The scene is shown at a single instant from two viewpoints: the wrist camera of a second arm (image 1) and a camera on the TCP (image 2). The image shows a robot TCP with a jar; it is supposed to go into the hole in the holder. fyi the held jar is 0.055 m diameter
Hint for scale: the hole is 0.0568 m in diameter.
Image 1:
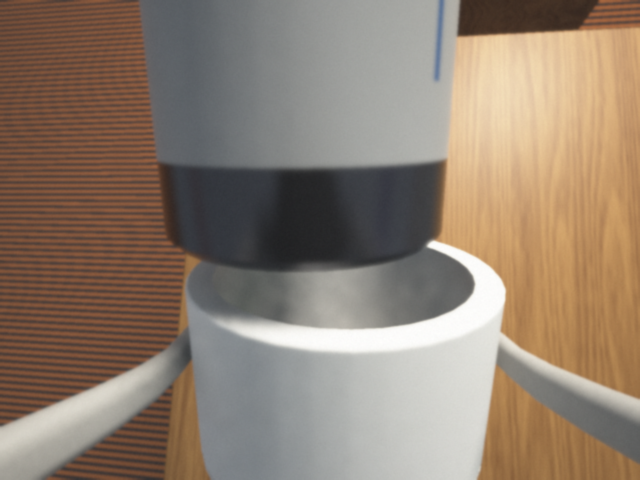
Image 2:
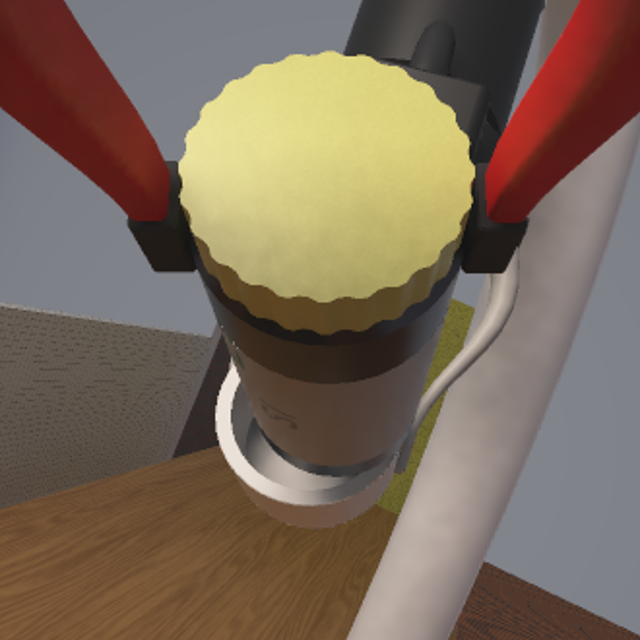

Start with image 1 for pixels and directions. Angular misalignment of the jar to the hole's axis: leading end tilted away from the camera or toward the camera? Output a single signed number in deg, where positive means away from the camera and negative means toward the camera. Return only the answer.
-1

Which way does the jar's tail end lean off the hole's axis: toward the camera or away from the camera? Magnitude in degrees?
1 deg away

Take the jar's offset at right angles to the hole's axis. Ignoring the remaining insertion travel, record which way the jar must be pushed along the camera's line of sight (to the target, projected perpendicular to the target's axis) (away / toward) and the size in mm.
Away, 4 mm

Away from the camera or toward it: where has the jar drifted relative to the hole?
Toward it

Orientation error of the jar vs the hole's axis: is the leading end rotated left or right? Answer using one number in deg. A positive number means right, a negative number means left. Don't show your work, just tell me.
0

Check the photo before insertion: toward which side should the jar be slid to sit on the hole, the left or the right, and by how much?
The right, 8 mm

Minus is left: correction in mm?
8 mm
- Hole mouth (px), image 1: x=341, y=267
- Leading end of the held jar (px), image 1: x=305, y=231
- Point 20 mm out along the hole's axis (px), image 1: x=343, y=178
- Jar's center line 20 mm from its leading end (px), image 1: x=303, y=133
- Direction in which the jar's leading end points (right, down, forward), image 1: [0.01, 0.97, 0.26]
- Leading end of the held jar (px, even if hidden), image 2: x=335, y=399
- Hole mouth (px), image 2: x=311, y=412
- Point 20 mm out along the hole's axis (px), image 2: x=308, y=390
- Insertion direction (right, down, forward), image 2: [-0.01, 0.31, 0.95]
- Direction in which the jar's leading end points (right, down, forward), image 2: [-0.01, 0.29, 0.96]
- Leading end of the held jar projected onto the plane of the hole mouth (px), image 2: x=335, y=409
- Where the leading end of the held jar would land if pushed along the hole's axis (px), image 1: x=305, y=273
